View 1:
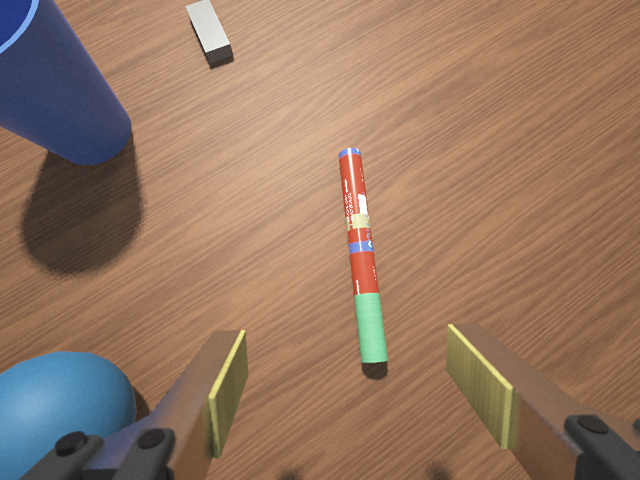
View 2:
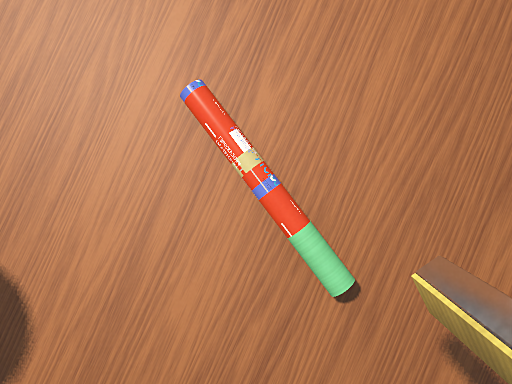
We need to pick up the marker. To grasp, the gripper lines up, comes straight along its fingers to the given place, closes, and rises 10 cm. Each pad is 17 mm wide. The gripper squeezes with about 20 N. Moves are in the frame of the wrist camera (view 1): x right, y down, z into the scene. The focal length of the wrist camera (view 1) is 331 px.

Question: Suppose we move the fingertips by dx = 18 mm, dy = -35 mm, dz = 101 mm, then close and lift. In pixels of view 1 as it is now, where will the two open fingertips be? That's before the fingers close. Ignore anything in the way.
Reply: (308, 246) and (415, 243)

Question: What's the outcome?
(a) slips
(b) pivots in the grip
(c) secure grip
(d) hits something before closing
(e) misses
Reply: c
